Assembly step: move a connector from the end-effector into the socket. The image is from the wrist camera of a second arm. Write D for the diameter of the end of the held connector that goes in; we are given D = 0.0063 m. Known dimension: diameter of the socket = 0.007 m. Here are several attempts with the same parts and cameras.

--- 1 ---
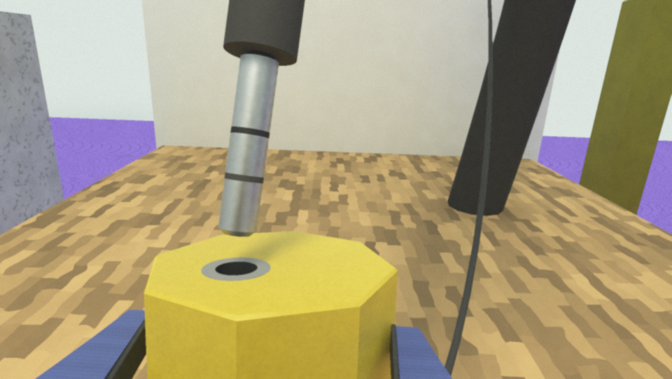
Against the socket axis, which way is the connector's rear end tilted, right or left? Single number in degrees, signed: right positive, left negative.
+8
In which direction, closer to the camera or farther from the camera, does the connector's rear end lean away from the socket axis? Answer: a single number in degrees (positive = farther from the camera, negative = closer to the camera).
+6
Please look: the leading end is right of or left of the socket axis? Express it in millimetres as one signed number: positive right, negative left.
+0.1
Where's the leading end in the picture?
[236, 234]
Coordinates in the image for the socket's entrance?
[236, 268]
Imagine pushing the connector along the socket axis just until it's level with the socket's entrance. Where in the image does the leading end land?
[237, 268]
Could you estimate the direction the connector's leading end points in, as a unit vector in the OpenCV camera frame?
[-0.14, 0.99, 0.02]

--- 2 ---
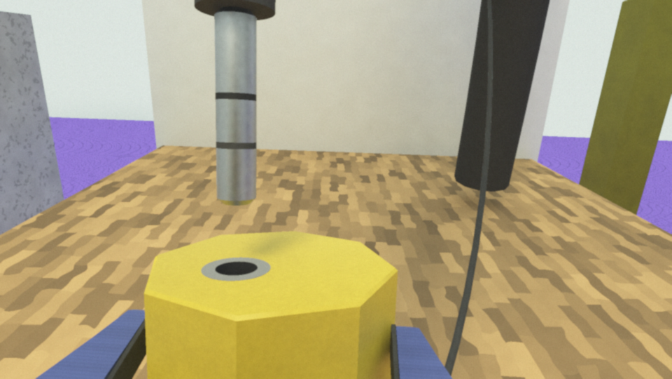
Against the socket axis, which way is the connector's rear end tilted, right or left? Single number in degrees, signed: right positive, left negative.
0
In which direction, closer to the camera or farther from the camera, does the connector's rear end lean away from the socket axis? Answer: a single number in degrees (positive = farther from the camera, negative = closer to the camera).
0
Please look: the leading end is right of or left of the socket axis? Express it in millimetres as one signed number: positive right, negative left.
+0.1
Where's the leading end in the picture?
[236, 202]
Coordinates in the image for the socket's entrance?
[236, 268]
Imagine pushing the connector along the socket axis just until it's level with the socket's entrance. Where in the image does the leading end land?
[237, 268]
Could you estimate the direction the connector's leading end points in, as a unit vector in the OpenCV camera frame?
[-0.03, 0.99, 0.15]

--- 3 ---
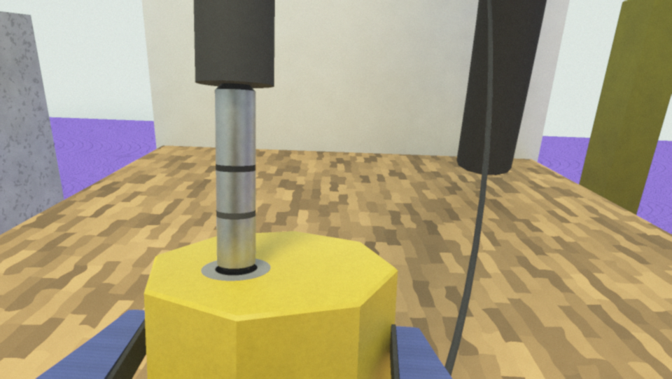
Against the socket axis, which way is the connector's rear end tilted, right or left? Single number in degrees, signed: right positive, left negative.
0
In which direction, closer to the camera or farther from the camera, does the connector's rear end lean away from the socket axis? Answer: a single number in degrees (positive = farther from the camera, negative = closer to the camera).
0
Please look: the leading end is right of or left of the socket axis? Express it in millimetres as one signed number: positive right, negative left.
0.0
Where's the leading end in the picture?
[236, 267]
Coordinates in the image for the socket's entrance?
[236, 268]
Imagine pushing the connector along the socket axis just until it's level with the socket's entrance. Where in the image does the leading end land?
[236, 268]
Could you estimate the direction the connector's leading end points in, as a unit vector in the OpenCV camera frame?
[-0.03, 0.99, 0.15]

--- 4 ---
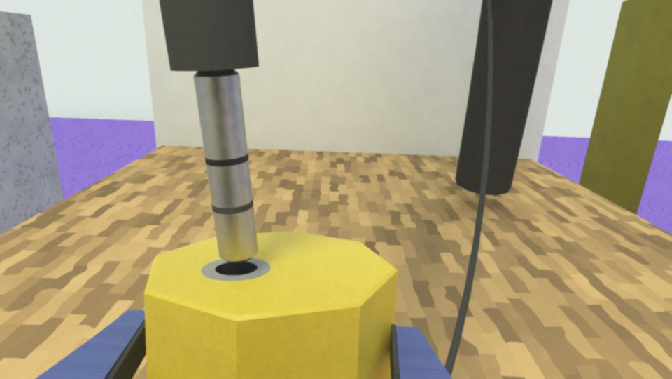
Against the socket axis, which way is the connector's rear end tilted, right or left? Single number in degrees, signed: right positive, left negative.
-6
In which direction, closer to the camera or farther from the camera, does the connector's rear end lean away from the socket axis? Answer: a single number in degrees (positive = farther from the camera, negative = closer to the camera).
-10
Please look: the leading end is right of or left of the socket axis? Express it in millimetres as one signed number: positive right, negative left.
+0.5
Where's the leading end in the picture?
[239, 256]
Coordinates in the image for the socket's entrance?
[236, 268]
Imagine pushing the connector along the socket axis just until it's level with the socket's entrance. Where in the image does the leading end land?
[239, 270]
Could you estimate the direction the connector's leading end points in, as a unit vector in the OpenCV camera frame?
[0.03, 0.94, 0.34]

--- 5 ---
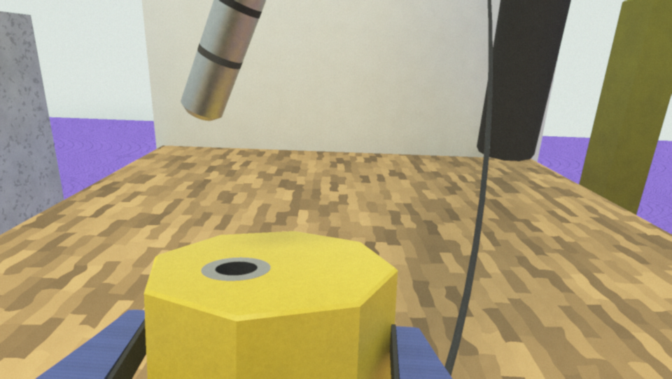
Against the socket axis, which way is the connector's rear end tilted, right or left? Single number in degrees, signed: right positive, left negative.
+19
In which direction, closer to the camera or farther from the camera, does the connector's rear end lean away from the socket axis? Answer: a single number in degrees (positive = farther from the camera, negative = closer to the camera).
-23
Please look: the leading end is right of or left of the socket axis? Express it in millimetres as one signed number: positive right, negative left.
-5.3
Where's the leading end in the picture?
[200, 113]
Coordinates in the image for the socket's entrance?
[236, 268]
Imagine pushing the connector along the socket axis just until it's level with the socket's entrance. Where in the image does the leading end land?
[203, 273]
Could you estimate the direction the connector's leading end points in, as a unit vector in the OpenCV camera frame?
[-0.44, 0.80, 0.40]

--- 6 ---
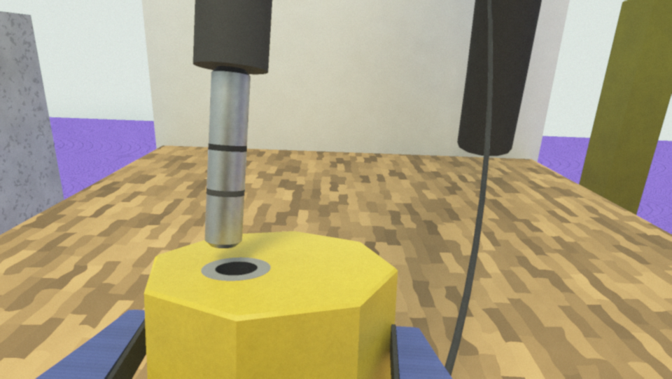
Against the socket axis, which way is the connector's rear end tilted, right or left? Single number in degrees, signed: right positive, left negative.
+3
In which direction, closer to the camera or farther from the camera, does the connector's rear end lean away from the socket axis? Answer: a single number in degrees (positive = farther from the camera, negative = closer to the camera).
0
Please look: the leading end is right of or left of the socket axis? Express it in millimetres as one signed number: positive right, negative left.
-2.2
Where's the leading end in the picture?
[223, 244]
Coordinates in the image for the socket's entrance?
[236, 268]
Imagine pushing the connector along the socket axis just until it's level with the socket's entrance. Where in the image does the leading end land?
[223, 262]
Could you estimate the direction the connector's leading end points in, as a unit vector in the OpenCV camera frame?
[-0.08, 0.99, 0.13]
